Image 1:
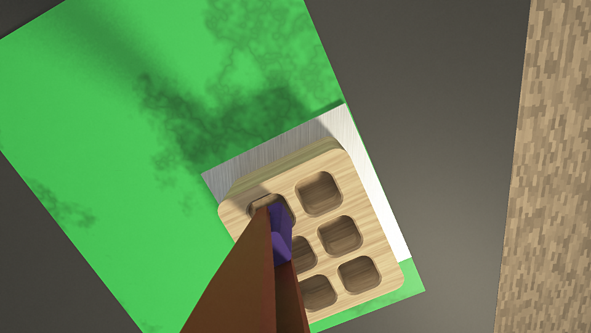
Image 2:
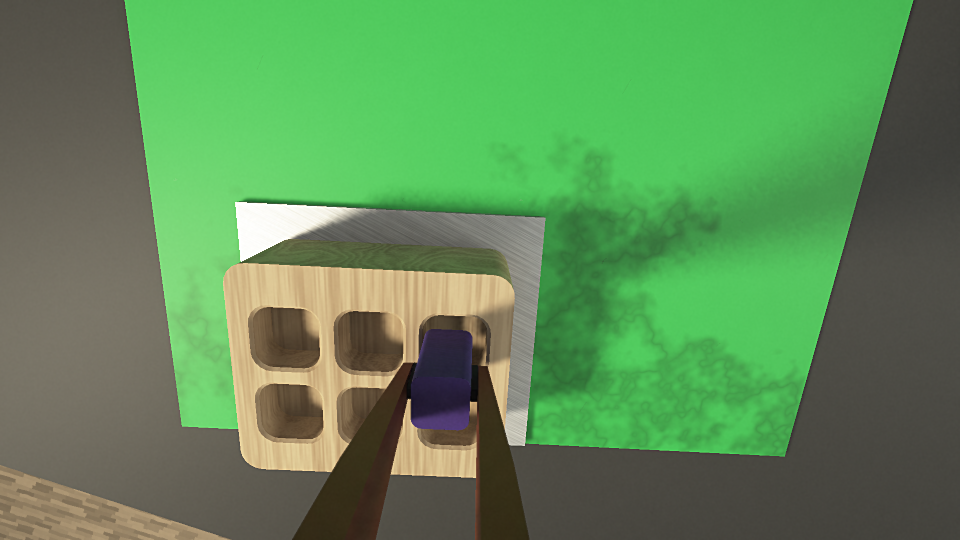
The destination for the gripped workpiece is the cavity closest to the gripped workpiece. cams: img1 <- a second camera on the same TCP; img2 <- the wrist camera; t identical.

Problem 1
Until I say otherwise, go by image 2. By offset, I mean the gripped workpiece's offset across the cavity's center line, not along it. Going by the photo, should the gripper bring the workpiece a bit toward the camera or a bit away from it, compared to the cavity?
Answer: A bit toward the camera, 1.5 mm.
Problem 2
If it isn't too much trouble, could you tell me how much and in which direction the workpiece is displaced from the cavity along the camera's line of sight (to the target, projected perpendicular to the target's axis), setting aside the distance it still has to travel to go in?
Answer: 1.5 mm away from the camera
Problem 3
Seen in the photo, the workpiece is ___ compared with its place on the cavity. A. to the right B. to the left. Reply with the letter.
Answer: B
